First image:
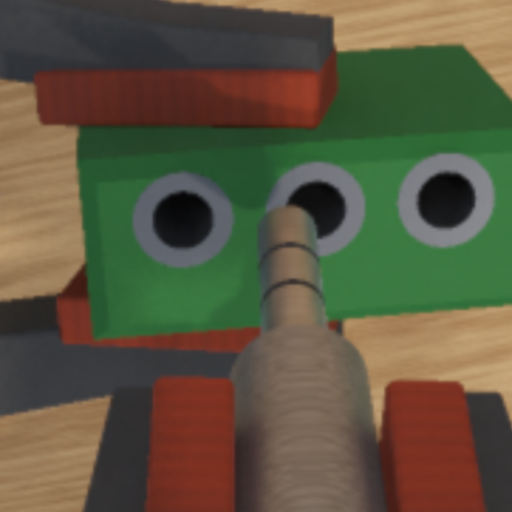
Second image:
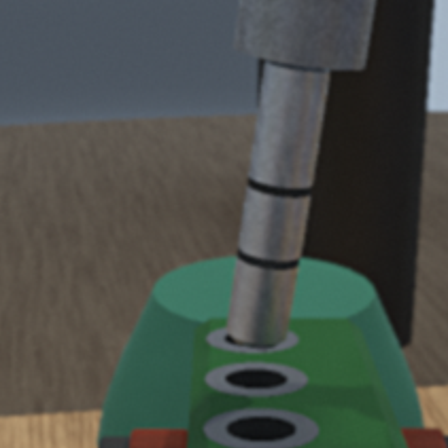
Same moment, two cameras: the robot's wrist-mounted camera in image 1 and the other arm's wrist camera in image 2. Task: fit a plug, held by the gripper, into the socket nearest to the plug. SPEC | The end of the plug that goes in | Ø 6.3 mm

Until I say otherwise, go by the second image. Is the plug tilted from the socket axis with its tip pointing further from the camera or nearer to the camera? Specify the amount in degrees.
4° further

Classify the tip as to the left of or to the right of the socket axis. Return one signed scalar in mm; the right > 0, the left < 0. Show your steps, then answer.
Tip at (255, 341), socket at (256, 379)
Gap along the axis ≈ 5.6 mm
Pushed straight in, it lands at (254, 391)
Its miss has a component of 1.5 px to the left
Scale that way ≈ 9.35 px/mm
Offset = 1.5 / 9.35 = 0.2 mm
=> -0.2

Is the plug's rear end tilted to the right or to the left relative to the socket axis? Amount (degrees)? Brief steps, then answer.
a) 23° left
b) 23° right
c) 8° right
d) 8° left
Tip at (255, 341)
30 mm back along its center line: (299, 56)
If it were straight, that would be at (257, 51)
The difference has a component of 41.1 px to the right
At about 10.27 px/mm, that's 41.1 / 10.27 = 4.0 mm
Its rear end leans asin(4.0 / 30) = 8° that way, so its tip points to the left
=> c

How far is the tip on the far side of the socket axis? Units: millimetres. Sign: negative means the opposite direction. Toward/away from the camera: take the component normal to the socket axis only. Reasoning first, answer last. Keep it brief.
The second image: tip at (255, 341), socket at (256, 379)
The first image: tip at (286, 227), socket at (315, 210)
Let g be the gap along the axis, d the offset away from the second image's camera, and s the offset to the right in the second image
s ≈ -0.2 mm
In the second image it looks 4.0 mm out along the axis: 0.94 g + 0.33 d = 4.0
In the first image it looks -3.7 mm across the axis (right is positive): 0.94 d - 0.34 s = -3.7
Solving: g = 5.7 mm, d = -4.0 mm
=> -4.0
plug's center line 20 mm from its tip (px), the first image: (294, 325)
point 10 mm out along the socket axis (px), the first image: (328, 242)
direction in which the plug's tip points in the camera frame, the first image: [0.02, -0.51, 0.86]
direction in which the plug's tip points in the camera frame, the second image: [-0.13, 0.91, 0.39]
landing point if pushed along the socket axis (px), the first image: (280, 210)

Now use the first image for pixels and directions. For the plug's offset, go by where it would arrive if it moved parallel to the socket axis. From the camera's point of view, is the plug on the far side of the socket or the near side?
The near side

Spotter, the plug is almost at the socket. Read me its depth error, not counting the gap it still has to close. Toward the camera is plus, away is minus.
+1.4 mm

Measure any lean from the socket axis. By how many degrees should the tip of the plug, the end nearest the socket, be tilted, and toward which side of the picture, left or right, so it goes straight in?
6° to the left

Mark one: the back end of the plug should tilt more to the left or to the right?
right
